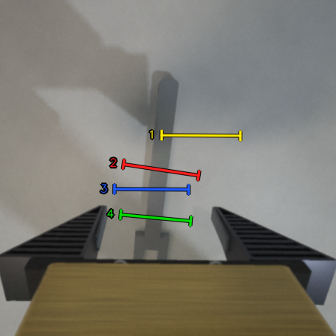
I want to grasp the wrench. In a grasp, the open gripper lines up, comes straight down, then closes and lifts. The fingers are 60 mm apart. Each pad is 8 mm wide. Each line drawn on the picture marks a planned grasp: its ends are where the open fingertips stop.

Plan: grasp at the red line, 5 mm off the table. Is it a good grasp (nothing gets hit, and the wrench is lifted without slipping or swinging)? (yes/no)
yes
